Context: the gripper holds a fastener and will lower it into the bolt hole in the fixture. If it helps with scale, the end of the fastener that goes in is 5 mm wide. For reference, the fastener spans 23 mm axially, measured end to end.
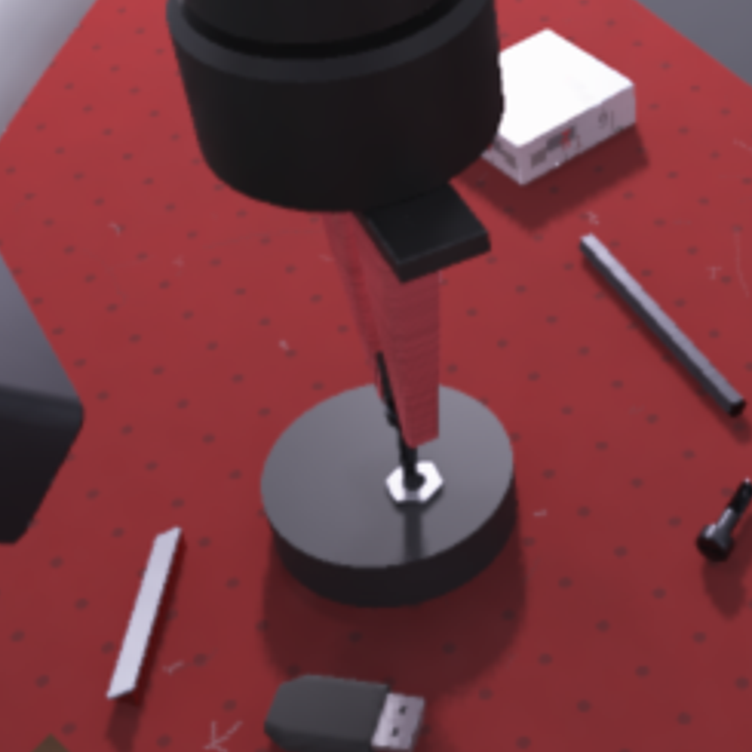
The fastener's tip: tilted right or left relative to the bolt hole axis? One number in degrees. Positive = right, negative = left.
-4
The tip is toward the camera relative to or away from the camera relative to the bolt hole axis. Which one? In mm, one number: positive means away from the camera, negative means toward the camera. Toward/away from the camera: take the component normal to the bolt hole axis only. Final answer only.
+3
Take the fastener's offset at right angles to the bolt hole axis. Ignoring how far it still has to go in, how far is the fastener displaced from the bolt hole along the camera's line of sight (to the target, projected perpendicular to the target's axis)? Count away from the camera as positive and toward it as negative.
+3 mm
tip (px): (409, 470)
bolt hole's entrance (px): (414, 481)
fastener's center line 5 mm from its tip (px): (408, 456)
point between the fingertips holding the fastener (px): (408, 419)
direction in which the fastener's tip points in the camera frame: [-0.03, 0.75, 0.66]
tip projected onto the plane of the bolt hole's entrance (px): (409, 471)
